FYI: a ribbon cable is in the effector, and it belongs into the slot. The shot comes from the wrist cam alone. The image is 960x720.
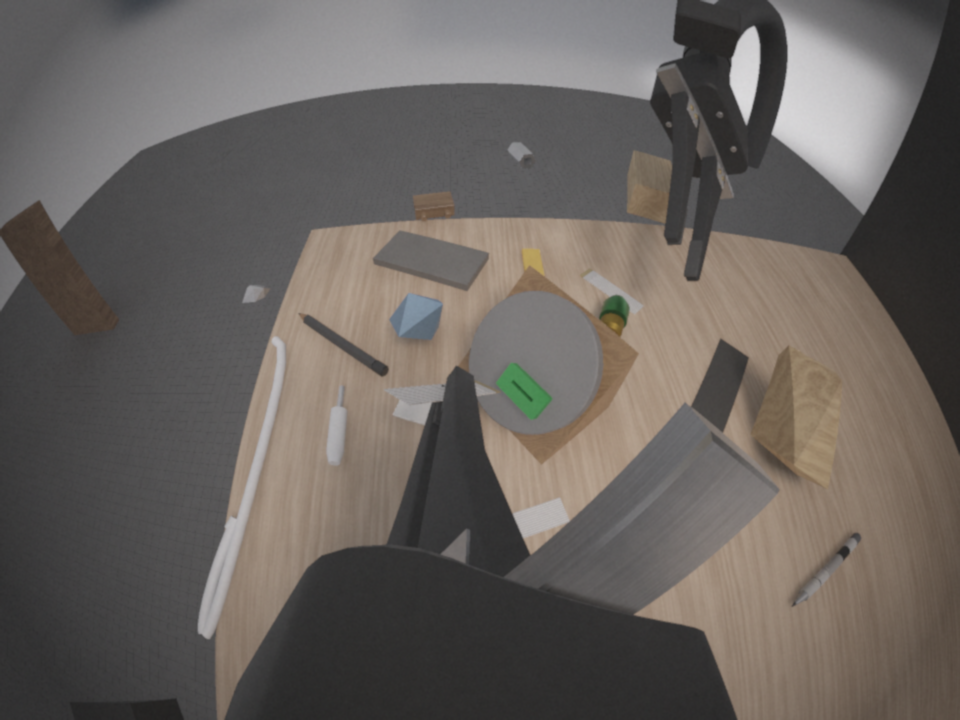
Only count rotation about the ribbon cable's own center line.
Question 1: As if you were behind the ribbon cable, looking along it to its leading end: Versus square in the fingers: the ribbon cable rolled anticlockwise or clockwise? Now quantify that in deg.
anticlockwise, 21 degrees
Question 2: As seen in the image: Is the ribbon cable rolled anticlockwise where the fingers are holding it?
yes
